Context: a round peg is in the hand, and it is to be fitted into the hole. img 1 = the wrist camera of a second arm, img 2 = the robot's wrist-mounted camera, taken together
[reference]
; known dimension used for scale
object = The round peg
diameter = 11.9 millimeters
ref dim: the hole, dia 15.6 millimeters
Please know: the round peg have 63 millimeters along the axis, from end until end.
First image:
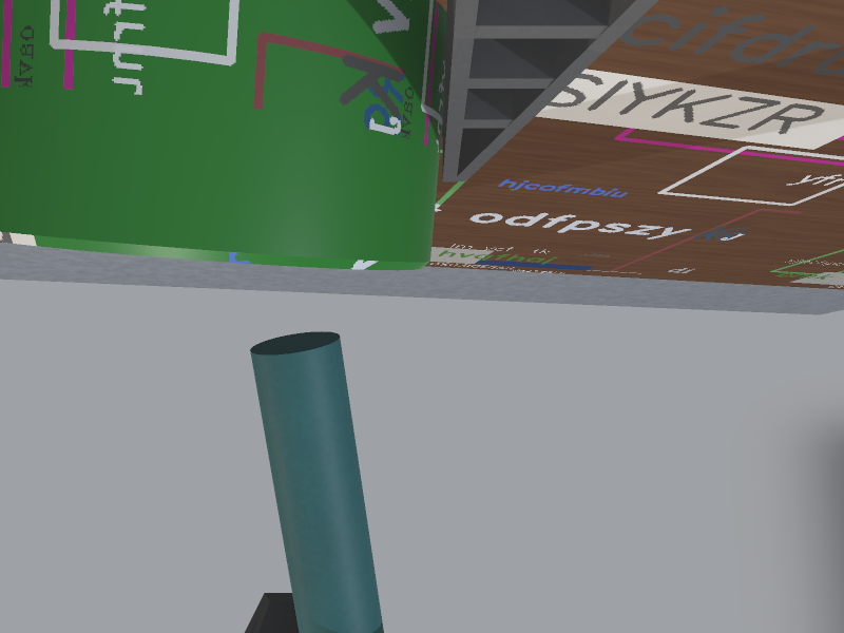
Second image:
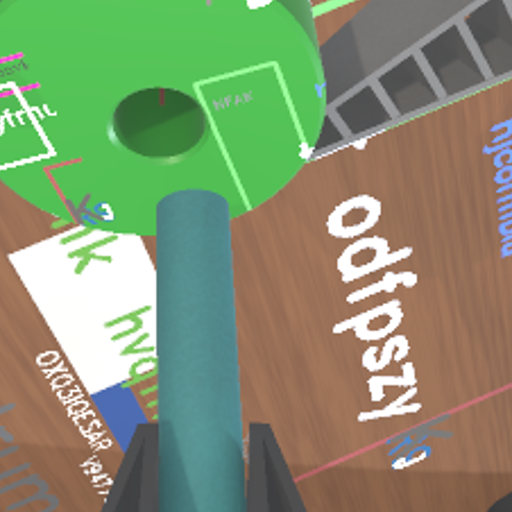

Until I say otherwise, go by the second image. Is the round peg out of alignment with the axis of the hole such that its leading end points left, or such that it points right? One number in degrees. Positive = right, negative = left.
-1.5
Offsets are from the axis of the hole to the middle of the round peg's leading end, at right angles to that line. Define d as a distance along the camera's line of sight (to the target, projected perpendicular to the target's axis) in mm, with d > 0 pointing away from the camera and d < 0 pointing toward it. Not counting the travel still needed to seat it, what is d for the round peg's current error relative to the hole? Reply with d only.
7.7
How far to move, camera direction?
7.7 mm toward the camera.
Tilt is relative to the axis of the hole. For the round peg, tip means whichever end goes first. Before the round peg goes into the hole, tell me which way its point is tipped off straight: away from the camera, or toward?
Toward
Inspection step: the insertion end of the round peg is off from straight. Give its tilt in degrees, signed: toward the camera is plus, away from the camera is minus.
13.2°
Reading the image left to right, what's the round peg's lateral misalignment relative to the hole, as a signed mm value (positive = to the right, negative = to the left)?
+5.7 mm
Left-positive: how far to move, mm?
5.7 mm
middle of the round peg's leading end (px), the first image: (295, 342)
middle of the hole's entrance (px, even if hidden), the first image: (230, 251)
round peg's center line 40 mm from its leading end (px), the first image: (338, 612)
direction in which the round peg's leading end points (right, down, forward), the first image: [-0.12, -0.97, -0.20]
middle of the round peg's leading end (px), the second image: (192, 208)
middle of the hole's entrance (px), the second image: (158, 127)
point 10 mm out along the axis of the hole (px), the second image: (157, 168)
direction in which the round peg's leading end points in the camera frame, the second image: [-0.04, -0.79, 0.61]
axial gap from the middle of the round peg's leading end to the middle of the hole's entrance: 11.3 mm
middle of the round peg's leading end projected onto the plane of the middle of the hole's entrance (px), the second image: (192, 161)
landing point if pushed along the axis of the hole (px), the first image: (301, 258)
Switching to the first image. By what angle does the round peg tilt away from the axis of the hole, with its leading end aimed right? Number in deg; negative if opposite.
-12.9
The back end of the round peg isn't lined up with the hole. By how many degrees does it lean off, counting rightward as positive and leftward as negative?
+12.9°
